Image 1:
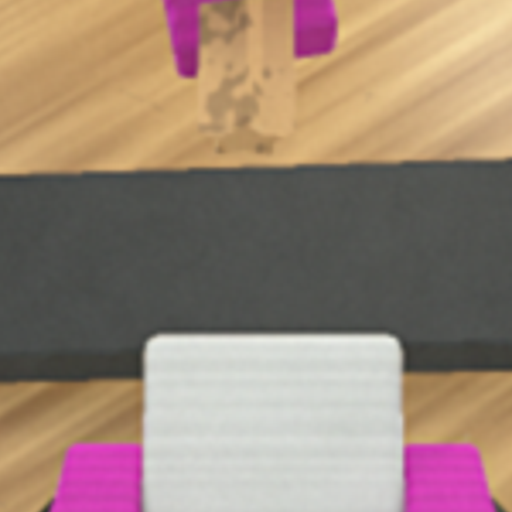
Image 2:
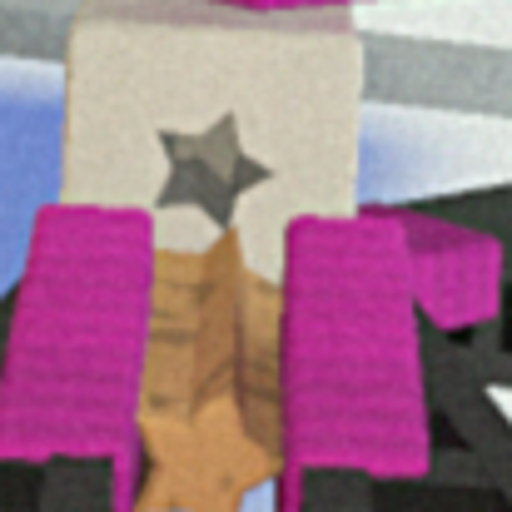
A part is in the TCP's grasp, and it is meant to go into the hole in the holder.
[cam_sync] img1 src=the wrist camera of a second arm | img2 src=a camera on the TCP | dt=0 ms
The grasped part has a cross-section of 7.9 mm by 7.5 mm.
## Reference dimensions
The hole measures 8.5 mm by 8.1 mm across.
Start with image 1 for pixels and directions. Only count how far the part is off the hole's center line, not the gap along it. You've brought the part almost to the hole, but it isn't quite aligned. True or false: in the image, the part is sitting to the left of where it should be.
True
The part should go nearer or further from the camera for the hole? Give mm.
Further, 0.7 mm.
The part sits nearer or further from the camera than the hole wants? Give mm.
Nearer, 0.7 mm.
